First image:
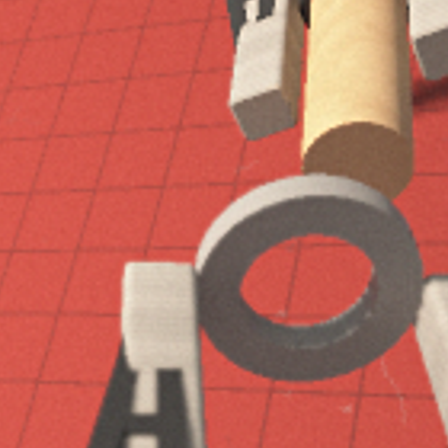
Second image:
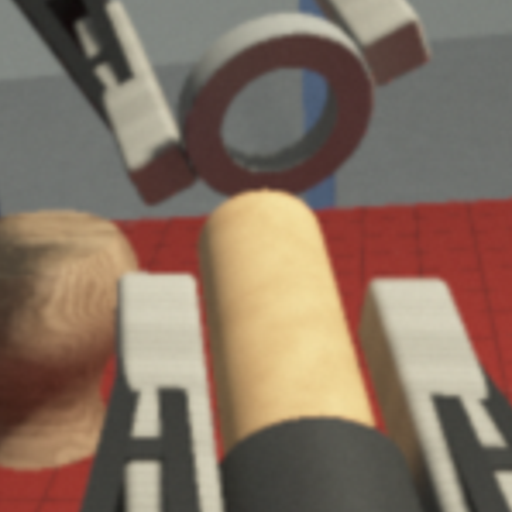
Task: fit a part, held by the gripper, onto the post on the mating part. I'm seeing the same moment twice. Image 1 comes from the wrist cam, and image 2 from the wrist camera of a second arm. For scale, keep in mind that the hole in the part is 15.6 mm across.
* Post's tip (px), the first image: (357, 167)
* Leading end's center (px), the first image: (304, 271)
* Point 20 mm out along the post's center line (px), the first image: (356, 269)
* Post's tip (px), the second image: (258, 245)
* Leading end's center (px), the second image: (279, 122)
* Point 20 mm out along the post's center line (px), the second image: (242, 166)
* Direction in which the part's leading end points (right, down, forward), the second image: [0.13, 0.69, -0.71]
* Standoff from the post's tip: 23.5 mm
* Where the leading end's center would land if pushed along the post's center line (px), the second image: (303, 211)
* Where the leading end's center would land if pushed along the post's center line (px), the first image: (310, 151)
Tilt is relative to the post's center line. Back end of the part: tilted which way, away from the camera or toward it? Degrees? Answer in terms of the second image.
Toward the camera, 8°
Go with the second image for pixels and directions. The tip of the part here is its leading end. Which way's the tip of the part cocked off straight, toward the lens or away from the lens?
Away
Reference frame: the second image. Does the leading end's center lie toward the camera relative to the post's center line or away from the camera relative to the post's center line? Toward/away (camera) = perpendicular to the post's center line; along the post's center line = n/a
Toward
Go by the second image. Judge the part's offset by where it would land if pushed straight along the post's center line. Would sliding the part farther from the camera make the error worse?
No
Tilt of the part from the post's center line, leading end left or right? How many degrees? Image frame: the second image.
Right, 8°
